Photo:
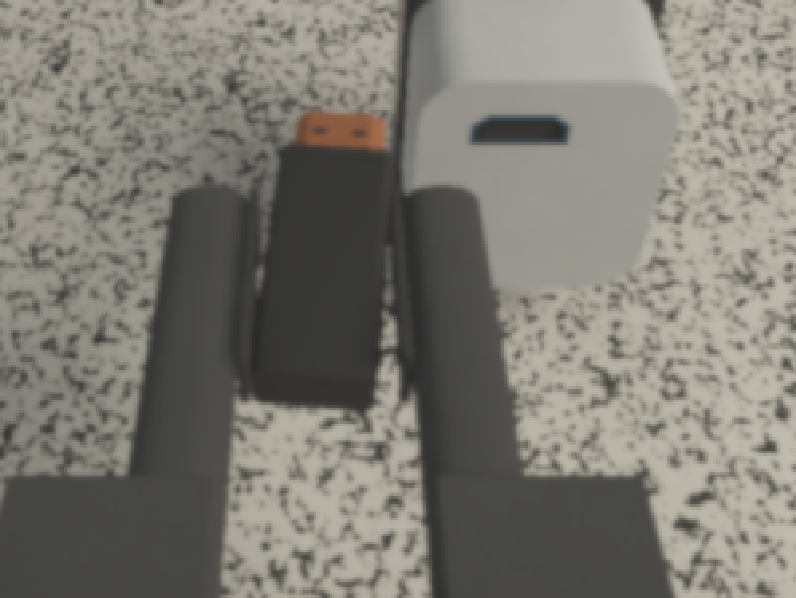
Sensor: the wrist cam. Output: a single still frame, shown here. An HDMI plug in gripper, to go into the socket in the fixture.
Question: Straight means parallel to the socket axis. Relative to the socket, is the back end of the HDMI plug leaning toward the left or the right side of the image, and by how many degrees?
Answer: Toward the left side, 5 degrees
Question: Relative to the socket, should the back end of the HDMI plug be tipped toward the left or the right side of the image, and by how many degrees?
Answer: Toward the right side, 5 degrees
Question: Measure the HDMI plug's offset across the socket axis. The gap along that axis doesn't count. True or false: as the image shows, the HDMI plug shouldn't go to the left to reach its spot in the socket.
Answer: True
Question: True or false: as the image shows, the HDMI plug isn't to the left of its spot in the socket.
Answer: False
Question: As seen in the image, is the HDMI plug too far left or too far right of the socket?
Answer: Too far left
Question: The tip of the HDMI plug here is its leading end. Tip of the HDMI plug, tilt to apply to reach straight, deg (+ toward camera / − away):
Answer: -3°
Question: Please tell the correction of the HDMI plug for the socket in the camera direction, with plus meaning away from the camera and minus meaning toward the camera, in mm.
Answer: +7.5 mm
